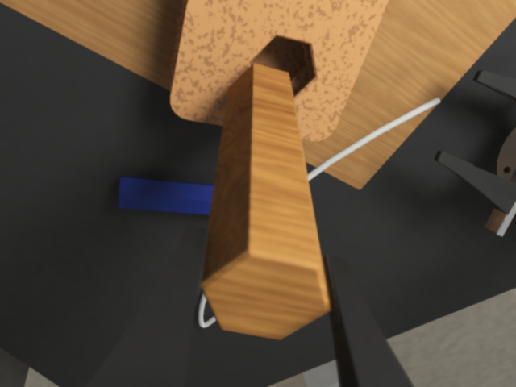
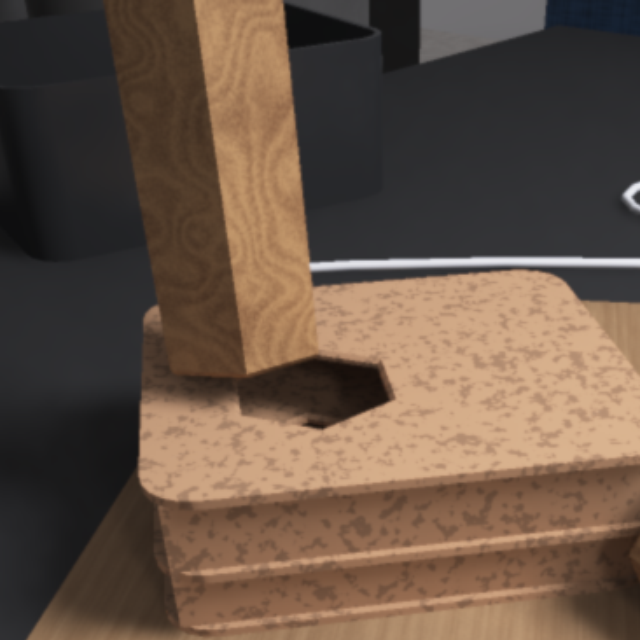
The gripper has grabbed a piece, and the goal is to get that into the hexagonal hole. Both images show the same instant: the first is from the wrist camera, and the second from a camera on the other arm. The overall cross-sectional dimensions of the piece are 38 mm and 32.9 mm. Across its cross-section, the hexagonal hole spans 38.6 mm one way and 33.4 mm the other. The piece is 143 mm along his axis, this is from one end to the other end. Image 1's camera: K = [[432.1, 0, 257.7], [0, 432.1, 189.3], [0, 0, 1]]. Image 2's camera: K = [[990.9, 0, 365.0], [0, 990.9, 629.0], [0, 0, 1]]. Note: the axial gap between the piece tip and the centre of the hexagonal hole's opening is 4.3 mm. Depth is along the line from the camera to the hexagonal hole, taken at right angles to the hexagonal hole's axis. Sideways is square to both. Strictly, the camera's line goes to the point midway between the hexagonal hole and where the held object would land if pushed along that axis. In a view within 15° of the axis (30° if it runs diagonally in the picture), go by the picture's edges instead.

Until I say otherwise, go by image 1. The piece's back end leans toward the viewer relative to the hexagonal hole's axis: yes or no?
Yes

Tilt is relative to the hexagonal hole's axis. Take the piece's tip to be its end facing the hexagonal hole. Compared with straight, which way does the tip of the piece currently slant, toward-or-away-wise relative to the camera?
Away from the camera

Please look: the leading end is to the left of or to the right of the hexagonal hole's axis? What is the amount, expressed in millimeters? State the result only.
Left, 16.3 mm

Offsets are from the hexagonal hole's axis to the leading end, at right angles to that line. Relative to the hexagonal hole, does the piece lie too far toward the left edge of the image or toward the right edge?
It lies too far toward the left edge.

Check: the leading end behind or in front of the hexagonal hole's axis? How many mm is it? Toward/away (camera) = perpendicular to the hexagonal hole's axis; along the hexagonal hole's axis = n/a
Behind, 4.2 mm

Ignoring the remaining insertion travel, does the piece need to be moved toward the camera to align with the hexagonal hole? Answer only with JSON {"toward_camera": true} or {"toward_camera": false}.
{"toward_camera": true}

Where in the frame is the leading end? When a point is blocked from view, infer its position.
(262, 95)

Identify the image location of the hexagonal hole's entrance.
(283, 71)

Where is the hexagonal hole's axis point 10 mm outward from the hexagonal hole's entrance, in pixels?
(288, 77)

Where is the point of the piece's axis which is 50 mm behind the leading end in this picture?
(263, 139)

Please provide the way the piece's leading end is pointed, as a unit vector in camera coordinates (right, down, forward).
[0.00, -0.57, 0.82]

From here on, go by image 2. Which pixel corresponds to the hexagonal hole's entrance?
(311, 385)

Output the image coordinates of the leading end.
(244, 356)

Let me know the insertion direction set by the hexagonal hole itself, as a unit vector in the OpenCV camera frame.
[0.02, 0.76, 0.65]

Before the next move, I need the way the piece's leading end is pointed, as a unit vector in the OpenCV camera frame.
[0.08, 0.86, 0.51]

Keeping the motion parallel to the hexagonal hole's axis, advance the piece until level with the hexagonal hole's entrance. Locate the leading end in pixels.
(246, 373)

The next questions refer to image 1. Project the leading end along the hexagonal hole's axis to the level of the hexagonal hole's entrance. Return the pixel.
(260, 92)
